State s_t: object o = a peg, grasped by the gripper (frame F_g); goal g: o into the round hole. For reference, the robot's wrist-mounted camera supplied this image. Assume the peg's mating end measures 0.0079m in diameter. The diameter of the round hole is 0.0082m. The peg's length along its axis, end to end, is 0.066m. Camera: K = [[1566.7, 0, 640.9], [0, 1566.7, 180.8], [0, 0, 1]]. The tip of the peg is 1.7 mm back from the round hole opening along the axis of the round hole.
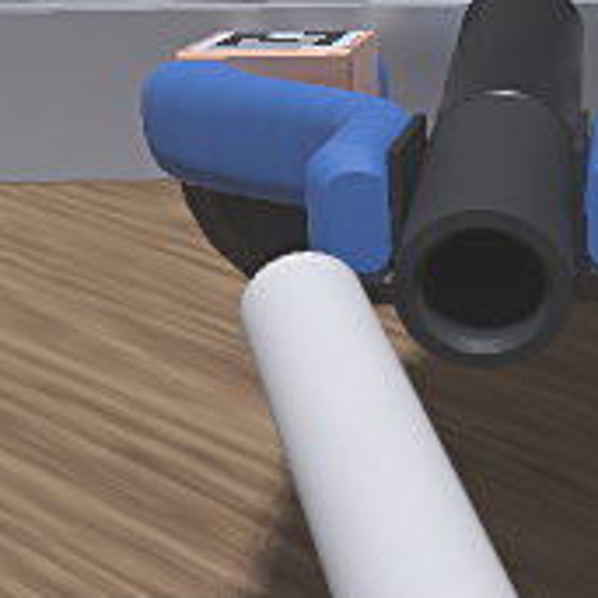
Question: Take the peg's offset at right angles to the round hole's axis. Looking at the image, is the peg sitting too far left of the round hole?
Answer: Yes

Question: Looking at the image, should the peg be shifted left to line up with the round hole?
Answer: No

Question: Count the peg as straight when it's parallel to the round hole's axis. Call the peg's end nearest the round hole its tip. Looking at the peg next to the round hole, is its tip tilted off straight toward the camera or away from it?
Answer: Its tip is tilted off away from the camera.

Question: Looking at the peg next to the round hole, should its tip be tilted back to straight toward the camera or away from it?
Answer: Its tip should be tilted back toward the camera.

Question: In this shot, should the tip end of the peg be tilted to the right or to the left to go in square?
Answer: It should be tilted to the right.

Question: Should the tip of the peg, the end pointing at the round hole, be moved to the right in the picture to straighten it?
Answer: Yes
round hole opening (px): x=482, y=291
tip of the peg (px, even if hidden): x=299, y=301
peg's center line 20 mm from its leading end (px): x=368, y=466
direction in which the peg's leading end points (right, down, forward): [-0.37, -0.38, 0.85]
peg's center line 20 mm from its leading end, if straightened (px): x=231, y=482
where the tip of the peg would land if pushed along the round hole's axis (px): x=304, y=288
